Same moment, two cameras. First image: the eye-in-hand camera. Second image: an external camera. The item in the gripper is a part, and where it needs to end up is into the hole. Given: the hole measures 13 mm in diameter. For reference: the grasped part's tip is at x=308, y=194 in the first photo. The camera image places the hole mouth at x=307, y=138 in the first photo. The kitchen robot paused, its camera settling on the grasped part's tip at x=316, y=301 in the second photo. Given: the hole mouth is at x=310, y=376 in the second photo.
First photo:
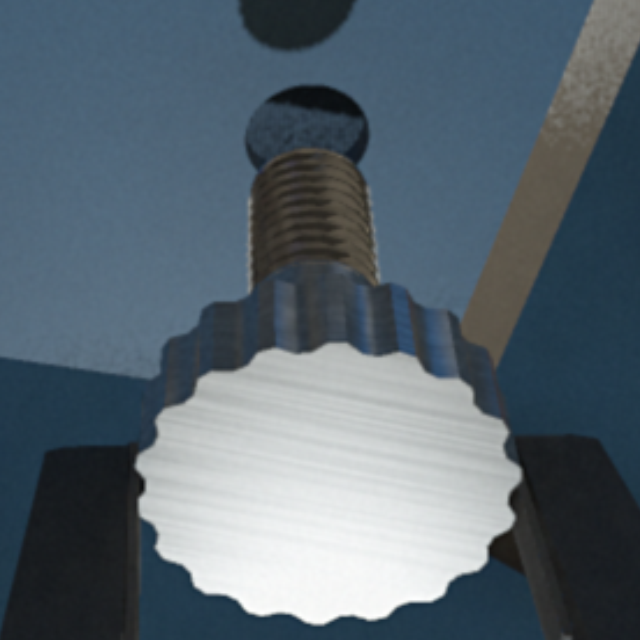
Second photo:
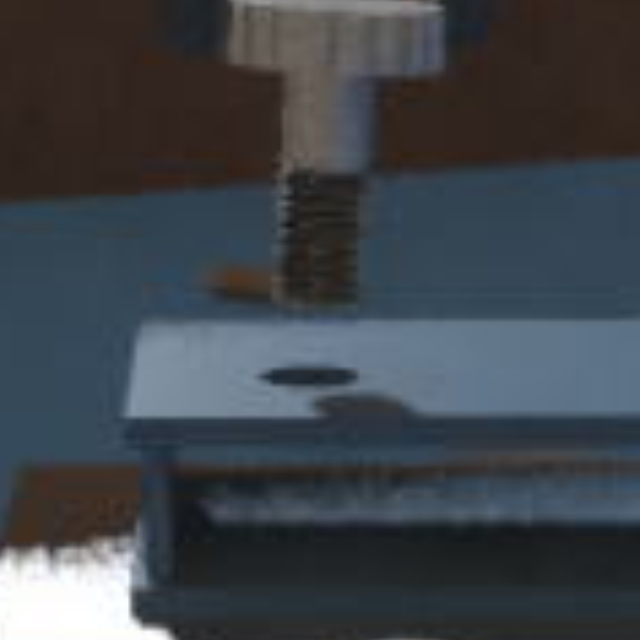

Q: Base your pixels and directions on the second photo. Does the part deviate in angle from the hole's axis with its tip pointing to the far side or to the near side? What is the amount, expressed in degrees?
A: 1° to the near side

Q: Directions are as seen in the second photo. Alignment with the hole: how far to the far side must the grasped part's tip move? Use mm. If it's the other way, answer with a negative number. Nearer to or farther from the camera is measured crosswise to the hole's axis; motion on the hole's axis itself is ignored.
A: -0.4

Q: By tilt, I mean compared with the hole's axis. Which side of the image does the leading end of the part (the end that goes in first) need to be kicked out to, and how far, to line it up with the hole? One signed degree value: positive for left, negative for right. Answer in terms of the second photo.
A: -4°

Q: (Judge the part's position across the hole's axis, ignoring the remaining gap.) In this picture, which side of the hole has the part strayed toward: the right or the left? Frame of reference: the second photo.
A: It has strayed toward the right.

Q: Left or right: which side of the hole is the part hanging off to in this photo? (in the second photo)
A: right

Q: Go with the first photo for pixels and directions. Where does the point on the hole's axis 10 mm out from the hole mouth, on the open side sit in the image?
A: x=318, y=192

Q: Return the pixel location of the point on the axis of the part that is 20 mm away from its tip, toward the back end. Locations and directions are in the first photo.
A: x=316, y=325

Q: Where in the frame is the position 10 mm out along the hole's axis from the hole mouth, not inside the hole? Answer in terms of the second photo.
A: x=309, y=302

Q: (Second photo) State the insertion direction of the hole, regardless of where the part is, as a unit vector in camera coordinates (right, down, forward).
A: [0.04, 0.99, 0.14]

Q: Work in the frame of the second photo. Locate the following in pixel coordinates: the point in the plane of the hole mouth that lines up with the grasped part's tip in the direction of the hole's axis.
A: x=317, y=375

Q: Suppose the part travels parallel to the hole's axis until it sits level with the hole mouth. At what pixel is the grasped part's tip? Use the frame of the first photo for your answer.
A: x=298, y=139
